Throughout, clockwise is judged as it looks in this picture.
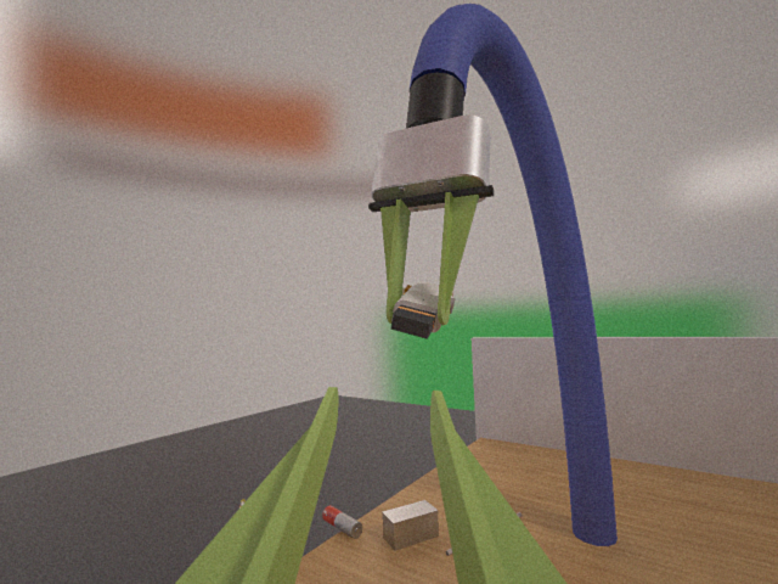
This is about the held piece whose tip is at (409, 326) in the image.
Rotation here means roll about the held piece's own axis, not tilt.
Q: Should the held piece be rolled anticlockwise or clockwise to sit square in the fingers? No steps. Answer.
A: anticlockwise
